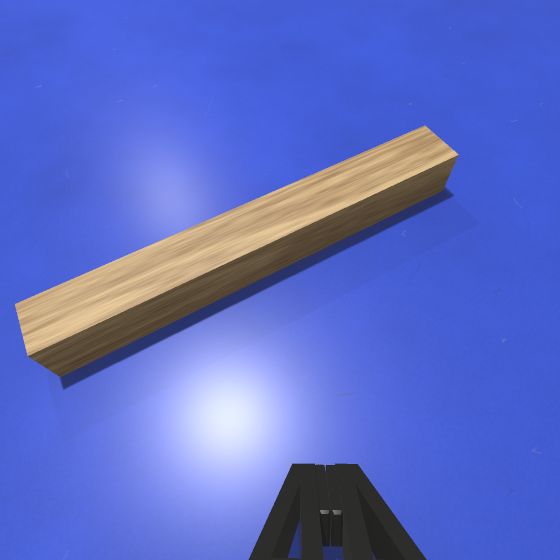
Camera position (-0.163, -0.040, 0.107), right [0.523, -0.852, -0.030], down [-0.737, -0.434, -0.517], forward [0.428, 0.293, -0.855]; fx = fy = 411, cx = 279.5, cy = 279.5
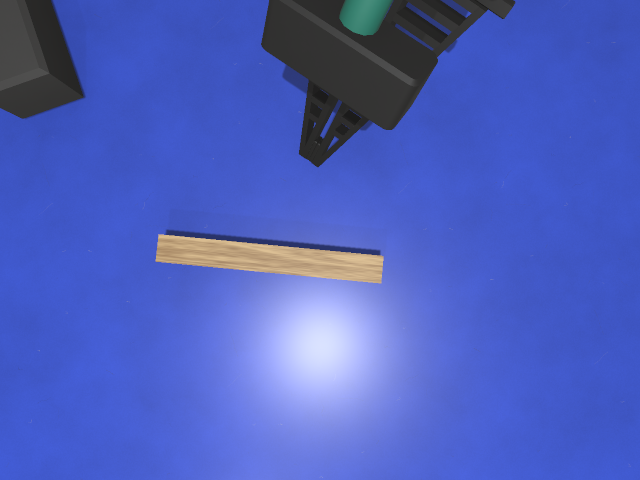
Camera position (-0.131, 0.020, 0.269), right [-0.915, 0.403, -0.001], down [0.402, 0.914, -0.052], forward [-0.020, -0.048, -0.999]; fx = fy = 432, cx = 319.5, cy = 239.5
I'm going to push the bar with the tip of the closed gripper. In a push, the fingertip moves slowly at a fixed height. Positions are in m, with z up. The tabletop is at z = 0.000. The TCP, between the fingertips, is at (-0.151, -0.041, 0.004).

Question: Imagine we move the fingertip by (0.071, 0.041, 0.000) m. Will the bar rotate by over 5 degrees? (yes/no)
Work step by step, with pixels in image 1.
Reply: The push goes from (324, 479) to (316, 202).
In image 1, it goes mostly up.
The center of mass is at (260, 238). Projected to the push's height, it's at (261, 245).
The push's line passes right of the center of mass.
Pushing up, right of the center of mass, turns it counterclockwise.
Answer: yes

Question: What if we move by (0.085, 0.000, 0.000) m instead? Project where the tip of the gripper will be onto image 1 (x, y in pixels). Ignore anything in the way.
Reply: (453, 223)
